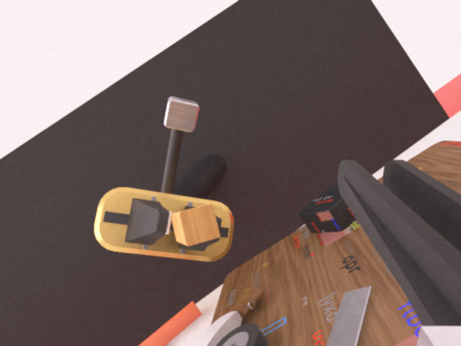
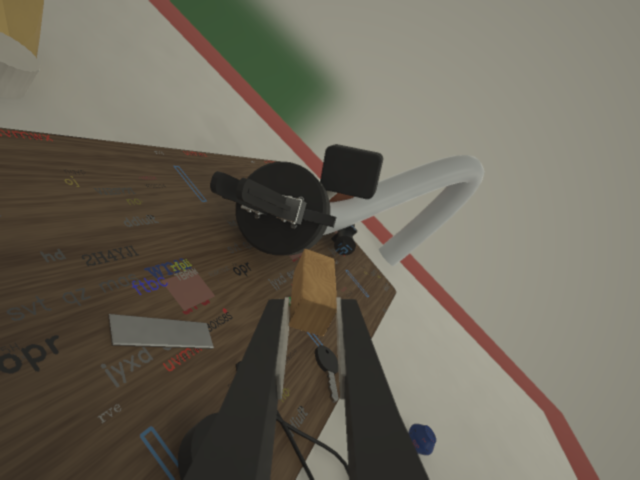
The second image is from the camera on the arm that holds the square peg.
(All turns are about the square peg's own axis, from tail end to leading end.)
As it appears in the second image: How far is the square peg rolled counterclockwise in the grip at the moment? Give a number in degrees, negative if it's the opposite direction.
-22
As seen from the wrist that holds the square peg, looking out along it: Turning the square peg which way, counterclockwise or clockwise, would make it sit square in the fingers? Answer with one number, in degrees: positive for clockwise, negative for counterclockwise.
-22
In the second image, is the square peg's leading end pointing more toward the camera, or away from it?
Away
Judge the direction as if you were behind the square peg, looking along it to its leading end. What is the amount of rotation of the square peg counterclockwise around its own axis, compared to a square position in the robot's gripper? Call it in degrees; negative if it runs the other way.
-22
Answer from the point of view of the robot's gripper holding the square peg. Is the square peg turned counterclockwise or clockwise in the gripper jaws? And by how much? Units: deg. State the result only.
22° clockwise
